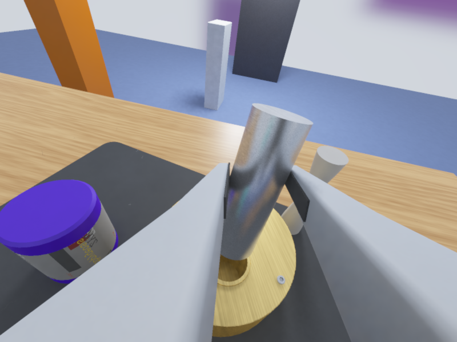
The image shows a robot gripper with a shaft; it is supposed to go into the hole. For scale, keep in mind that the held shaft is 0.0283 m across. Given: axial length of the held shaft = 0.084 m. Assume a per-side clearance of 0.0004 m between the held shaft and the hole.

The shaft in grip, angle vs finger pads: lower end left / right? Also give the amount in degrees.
left, 14°

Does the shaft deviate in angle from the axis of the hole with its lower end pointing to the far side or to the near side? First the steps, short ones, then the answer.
If it were straight, the shaft would be seen about 29° from end-on
It's seen about 44° from end-on
Its upper end leans 44 - 29 = 15° to the far side, so its lower end points to the near side
Final answer: near side

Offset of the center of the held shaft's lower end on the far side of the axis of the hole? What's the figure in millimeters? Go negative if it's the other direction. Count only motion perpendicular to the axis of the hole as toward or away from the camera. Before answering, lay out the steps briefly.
Lower end at (232, 240), hole at (228, 260)
Gap along the axis ≈ 27.4 mm
Pushed straight in, it lands at (227, 258)
Its miss has a component of 1.3 px to the far side
Scale that way ≈ 1.34 px/mm
Offset = 1.3 / 1.34 = 1.0 mm
Final answer: +1.0

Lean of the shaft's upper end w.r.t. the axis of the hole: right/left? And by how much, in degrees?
right, 4°
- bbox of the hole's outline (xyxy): [208, 241, 247, 281]
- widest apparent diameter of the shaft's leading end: 44 px
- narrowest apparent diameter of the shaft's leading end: 33 px
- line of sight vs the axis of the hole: 24°
